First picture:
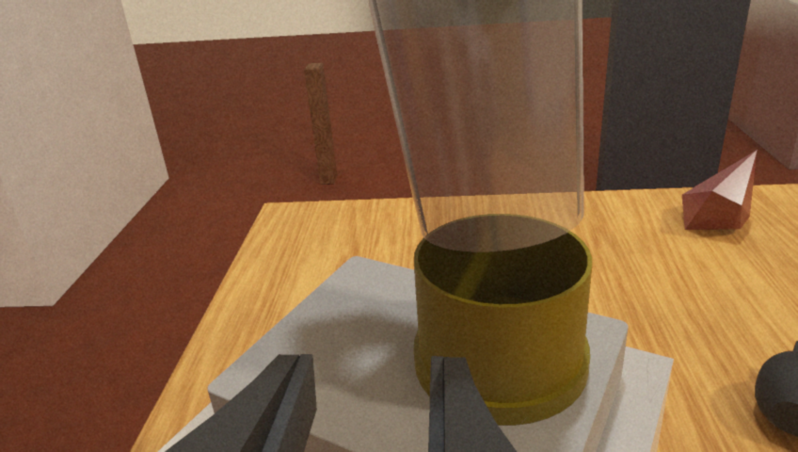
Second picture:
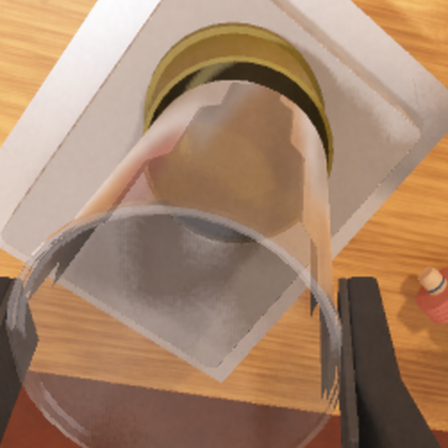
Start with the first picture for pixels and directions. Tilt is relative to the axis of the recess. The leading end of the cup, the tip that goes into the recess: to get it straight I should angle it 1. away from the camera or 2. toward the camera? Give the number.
1

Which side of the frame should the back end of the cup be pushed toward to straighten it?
Right
